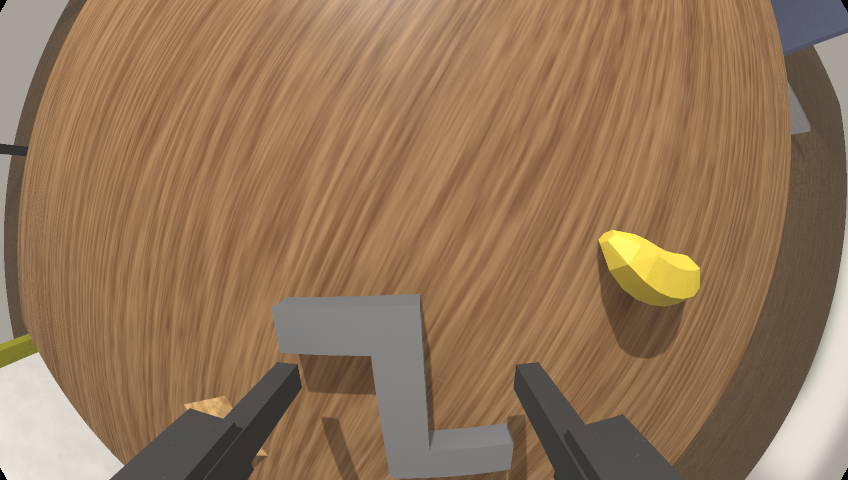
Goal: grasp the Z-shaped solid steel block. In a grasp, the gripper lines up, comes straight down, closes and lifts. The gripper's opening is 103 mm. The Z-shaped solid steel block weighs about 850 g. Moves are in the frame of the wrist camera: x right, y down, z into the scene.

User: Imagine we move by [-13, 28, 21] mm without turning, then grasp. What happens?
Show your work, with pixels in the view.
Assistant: Open fingertips: [299, 400] and [477, 405]
Their height above the table: 11 mm
Way in: clear.
The fingers overlap it by 9 mm from their tips.
Width at the pads: 25 mm
Once gripped, the pads press on it head-on.
Weight: about 850 g
Center of mass: [403, 399], 6 mm horizontally from the middle of where it's gripped
The pads can hold that.
Answer: It's held firmly, and lifts cleanly.
